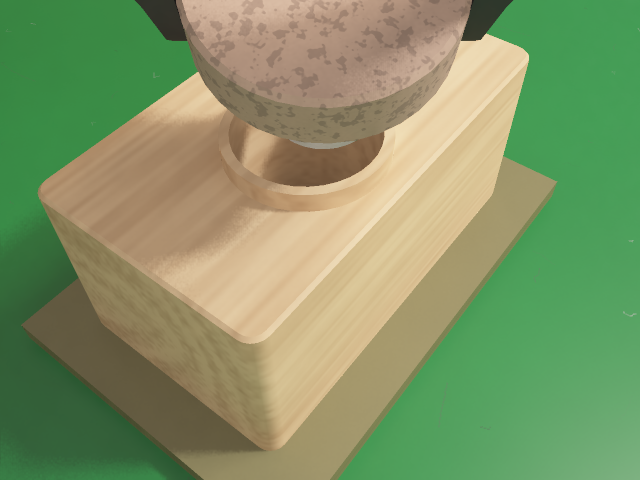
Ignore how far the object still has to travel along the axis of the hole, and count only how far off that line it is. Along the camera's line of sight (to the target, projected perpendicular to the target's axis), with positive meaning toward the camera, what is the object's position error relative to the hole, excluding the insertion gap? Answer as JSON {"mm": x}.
{"mm": 1.2}
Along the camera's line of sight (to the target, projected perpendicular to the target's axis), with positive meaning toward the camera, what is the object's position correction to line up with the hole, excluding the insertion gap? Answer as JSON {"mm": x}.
{"mm": -1.2}
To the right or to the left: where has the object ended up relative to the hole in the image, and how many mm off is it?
To the right, 3.8 mm
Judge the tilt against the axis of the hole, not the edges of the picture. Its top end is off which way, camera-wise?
Toward the camera.
